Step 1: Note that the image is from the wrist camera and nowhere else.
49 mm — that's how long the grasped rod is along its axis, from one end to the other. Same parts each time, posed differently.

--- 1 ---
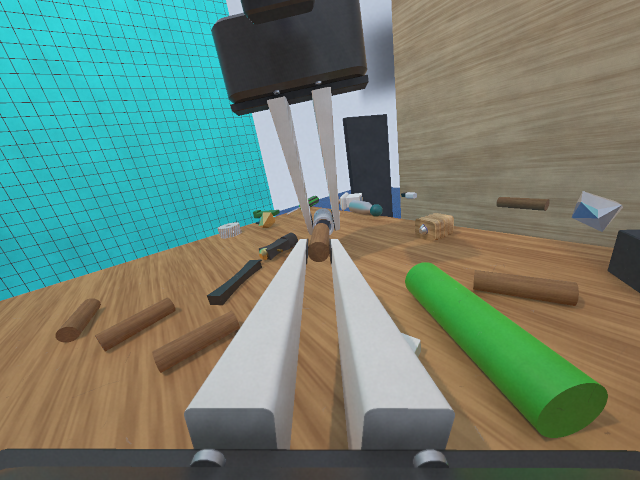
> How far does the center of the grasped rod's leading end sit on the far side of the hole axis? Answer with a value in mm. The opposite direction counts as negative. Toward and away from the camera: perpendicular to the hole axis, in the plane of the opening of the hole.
-4.4
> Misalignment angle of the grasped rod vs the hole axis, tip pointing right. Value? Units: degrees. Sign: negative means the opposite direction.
2
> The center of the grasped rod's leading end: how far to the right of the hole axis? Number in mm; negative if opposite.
-2.2
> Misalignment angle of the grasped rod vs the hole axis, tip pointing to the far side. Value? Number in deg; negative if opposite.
3
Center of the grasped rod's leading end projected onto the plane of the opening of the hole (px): (320, 222)
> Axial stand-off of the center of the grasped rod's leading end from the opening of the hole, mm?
Unclear at this size: roughly 19 to 42 mm. A closer look would settle it.

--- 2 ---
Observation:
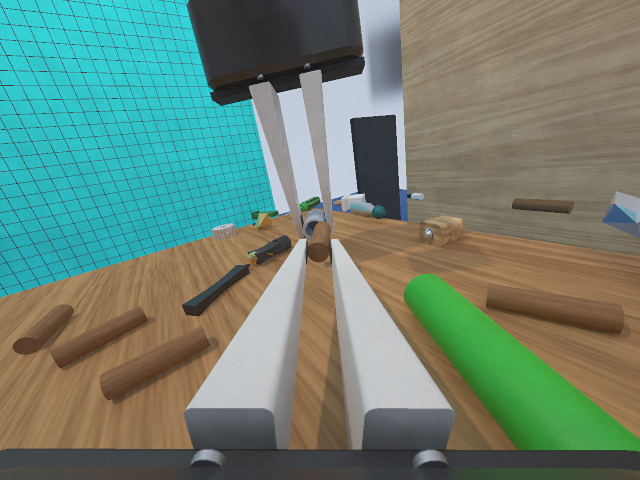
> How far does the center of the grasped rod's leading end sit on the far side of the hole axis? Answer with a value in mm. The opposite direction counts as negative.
-1.4
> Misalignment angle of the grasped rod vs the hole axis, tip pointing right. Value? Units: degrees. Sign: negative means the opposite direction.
2
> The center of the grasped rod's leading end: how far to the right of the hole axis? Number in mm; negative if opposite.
6.9
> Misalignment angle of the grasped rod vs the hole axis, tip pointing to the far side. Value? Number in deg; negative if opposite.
0
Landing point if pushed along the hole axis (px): (322, 229)
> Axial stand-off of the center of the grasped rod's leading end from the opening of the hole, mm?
Unclear at this size: roughly 0 to 16 mm. A closer look would settle it.

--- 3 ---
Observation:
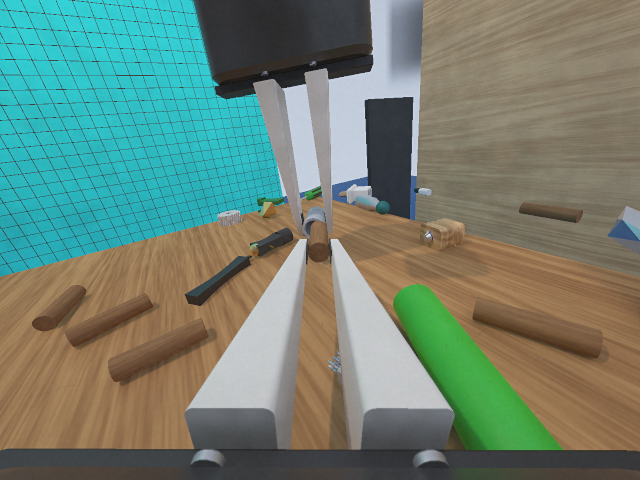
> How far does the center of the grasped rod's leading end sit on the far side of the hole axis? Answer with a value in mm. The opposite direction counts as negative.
-3.0
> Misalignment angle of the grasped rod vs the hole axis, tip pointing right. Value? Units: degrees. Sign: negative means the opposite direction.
-4
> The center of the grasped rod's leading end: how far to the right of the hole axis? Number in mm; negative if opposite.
4.1
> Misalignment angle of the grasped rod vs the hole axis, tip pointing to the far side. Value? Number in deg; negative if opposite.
5
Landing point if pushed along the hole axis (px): (319, 227)
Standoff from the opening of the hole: 3.6 mm

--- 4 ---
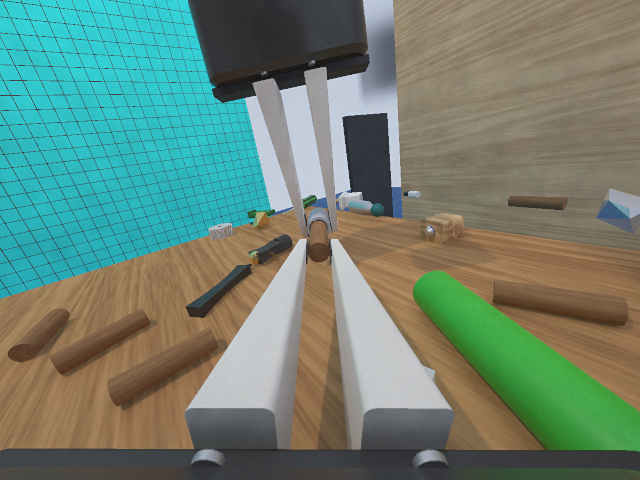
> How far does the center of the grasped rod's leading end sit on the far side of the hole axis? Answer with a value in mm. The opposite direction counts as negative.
0.0
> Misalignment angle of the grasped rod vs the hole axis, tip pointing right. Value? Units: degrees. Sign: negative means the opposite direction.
0
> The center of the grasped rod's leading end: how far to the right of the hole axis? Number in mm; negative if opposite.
0.0
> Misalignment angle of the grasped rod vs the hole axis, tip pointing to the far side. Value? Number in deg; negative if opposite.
0
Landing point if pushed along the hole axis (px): (318, 228)
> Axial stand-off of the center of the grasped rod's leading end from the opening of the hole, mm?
Unclear at this size: roughly 0 to 16 mm. A closer look would settle it.
